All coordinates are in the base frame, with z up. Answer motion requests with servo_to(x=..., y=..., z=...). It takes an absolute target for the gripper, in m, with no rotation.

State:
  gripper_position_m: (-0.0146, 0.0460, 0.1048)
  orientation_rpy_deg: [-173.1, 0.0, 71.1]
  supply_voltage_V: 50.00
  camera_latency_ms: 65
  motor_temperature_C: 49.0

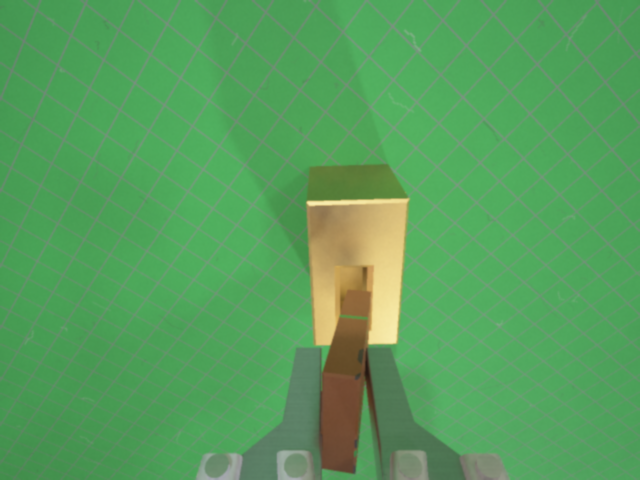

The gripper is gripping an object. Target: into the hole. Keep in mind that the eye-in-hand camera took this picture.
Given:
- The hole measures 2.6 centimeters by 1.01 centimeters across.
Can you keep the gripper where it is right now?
servo_to(x=-0.0146, y=0.0460, z=0.1048)
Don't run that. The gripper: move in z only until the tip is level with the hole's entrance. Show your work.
Now at (-0.0146, 0.0460, 0.1048)
Move by (0.0000, 0.0000, -0.0151)
x: -0.0146 + 0.0000 = -0.0146
y: 0.0460 + 0.0000 = 0.0460
z: 0.1048 - 0.0151 = 0.0897
So: servo_to(x=-0.0146, y=0.0460, z=0.0897)
